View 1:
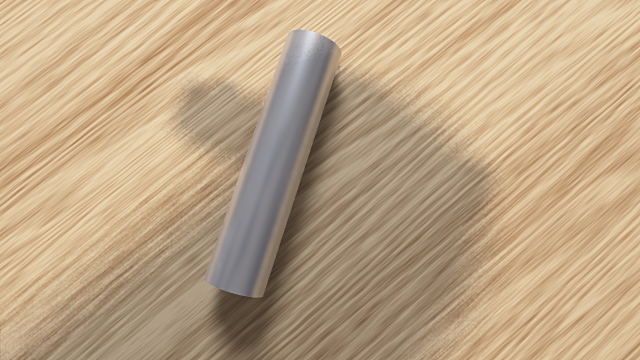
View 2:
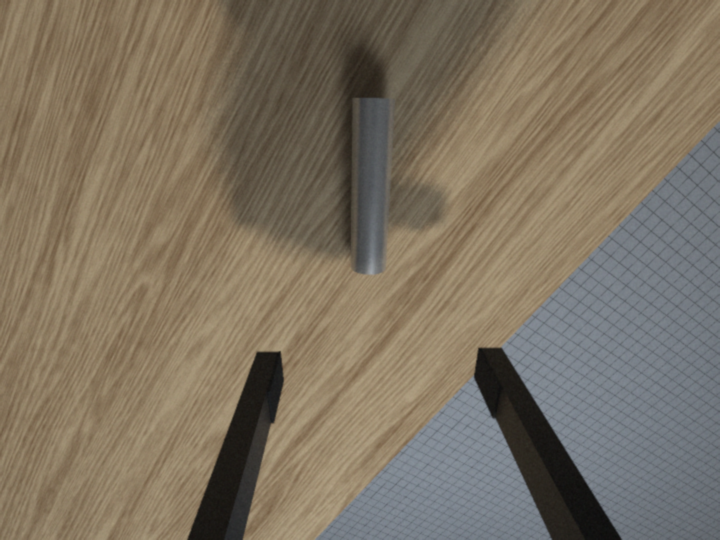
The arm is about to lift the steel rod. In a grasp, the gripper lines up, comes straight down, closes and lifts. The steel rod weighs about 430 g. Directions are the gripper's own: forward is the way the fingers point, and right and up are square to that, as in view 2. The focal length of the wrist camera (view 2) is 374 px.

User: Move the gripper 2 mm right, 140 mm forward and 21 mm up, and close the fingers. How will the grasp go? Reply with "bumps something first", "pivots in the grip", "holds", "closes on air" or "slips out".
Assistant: holds

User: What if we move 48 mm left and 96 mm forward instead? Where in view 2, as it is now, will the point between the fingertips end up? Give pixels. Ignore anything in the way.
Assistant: [286, 263]

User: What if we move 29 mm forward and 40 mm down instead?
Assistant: [373, 392]

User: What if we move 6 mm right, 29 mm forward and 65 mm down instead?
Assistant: [385, 431]

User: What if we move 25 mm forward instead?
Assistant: [375, 326]
